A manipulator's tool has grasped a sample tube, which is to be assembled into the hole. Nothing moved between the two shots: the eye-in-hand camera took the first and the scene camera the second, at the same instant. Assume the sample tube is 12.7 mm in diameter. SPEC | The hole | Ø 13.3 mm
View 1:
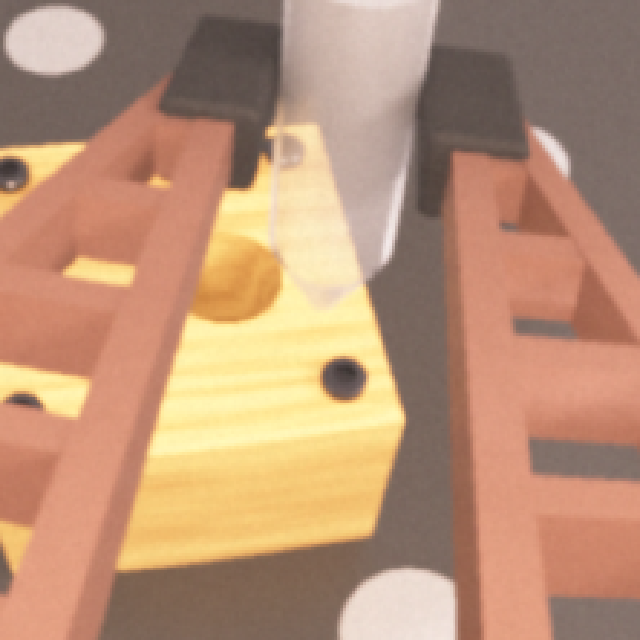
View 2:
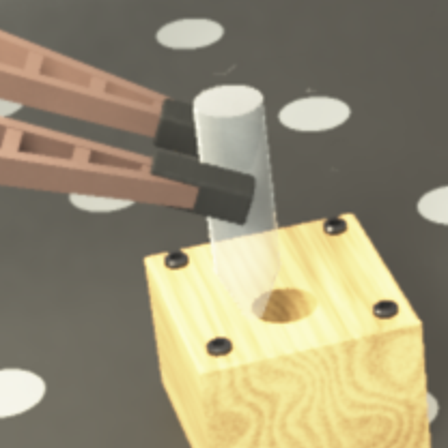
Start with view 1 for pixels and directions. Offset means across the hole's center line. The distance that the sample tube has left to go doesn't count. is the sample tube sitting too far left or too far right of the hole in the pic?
too far right
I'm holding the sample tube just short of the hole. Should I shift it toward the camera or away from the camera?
I should shift it away from the camera.
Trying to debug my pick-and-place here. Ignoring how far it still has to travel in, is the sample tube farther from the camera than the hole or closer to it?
Closer
